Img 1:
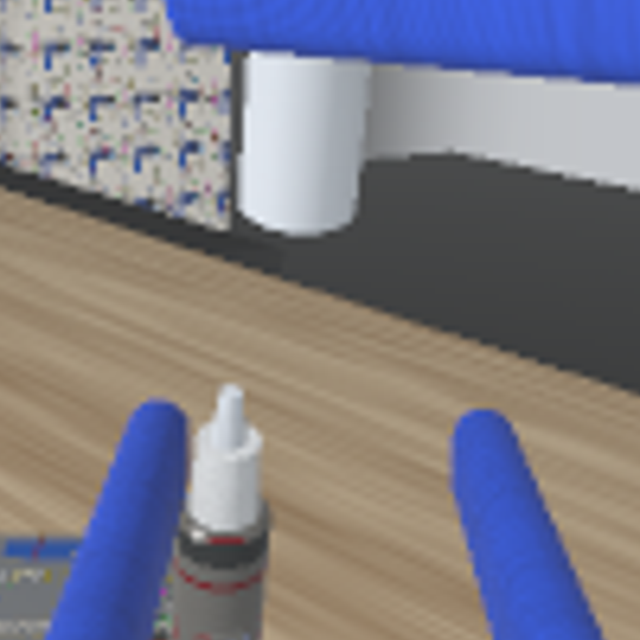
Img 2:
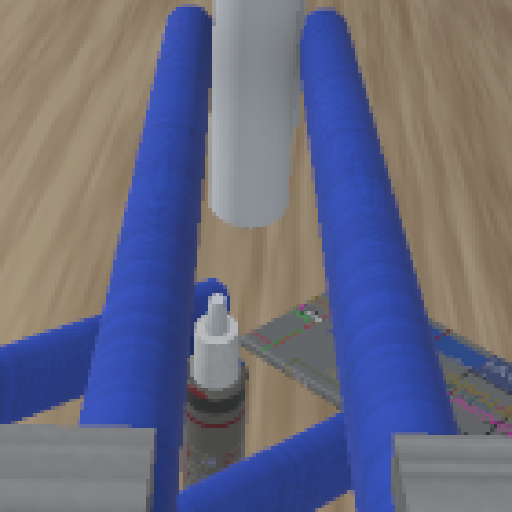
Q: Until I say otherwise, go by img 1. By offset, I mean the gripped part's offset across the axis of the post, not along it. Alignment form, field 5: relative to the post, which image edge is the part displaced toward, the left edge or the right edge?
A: Right edge

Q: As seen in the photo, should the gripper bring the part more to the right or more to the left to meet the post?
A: It should bring it more to the left.

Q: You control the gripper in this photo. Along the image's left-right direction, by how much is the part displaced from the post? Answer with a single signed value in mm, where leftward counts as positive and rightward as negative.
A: -4 mm
